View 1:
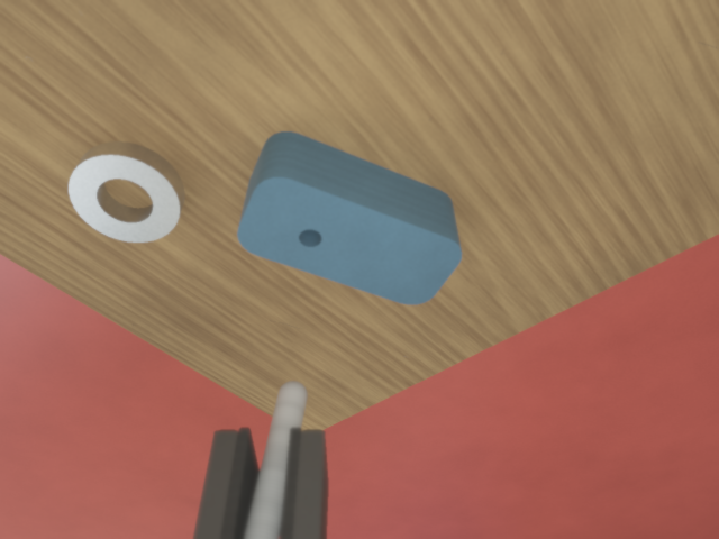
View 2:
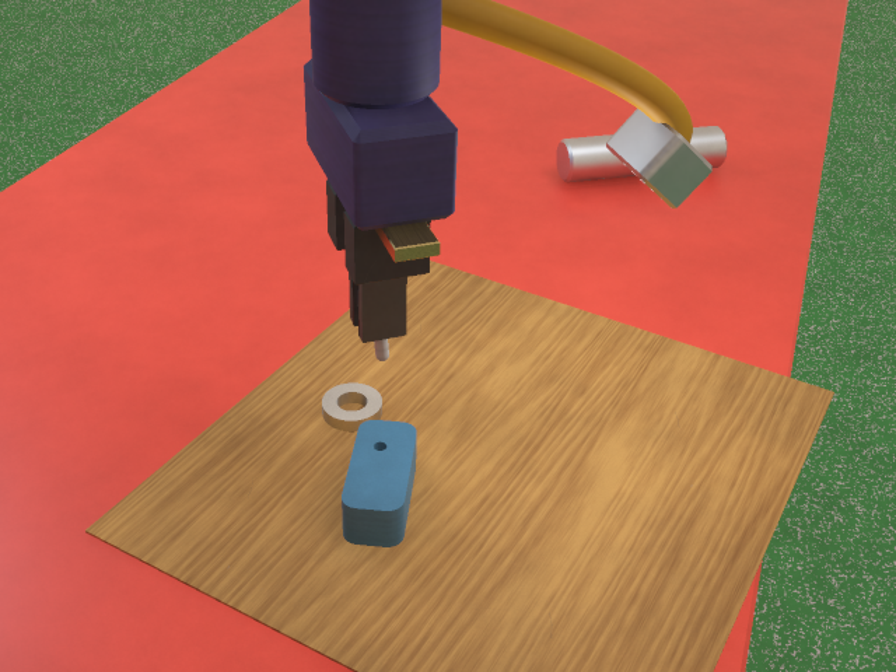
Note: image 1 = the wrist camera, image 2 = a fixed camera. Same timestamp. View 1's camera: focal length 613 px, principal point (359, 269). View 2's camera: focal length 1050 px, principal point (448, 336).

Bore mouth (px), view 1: (310, 238)
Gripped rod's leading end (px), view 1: (295, 383)
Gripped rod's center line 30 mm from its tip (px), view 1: (263, 526)
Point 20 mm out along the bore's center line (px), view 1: (305, 290)
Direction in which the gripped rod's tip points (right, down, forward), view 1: [0.11, -0.71, 0.69]
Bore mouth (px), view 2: (380, 446)
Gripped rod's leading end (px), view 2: (382, 360)
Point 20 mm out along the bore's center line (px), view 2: (379, 413)
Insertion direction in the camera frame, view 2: [-0.03, 0.82, 0.58]
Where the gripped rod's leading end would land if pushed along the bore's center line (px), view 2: (383, 445)
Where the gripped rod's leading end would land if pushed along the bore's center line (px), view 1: (309, 233)
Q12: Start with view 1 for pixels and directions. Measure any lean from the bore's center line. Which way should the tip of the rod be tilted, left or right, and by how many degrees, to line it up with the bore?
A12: Left, 6 degrees
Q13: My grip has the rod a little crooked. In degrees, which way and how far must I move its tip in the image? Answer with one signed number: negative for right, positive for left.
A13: 6°
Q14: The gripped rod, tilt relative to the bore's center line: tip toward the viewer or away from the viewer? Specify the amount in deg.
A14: Toward, 4°
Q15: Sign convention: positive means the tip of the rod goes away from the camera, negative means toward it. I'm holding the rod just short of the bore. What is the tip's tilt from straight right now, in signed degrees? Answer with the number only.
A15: -4
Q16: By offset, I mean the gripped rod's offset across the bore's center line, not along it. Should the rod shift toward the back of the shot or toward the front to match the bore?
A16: Toward the back
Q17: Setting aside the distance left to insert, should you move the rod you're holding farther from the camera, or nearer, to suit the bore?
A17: Farther
